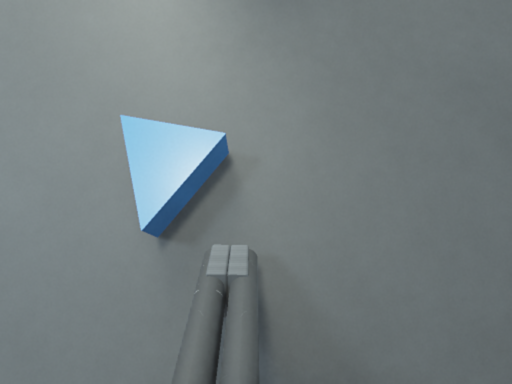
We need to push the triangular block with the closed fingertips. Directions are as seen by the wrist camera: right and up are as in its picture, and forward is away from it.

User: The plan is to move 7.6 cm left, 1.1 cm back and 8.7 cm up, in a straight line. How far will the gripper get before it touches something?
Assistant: About 3.1 cm

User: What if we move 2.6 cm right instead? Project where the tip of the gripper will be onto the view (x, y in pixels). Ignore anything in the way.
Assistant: (282, 265)

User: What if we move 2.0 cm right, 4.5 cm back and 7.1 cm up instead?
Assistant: (277, 97)
